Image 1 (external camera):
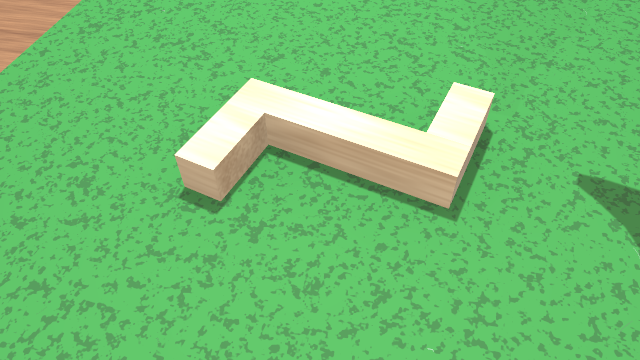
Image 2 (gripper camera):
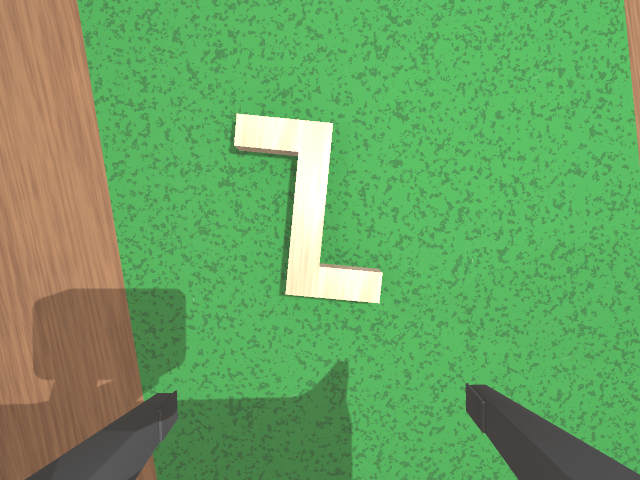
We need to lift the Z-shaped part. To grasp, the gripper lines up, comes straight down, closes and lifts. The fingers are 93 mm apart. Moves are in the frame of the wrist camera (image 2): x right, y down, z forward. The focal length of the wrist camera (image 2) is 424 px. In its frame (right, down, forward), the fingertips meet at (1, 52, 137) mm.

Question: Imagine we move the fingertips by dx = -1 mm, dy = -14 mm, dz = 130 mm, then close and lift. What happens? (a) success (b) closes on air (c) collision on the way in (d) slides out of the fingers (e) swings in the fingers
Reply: d
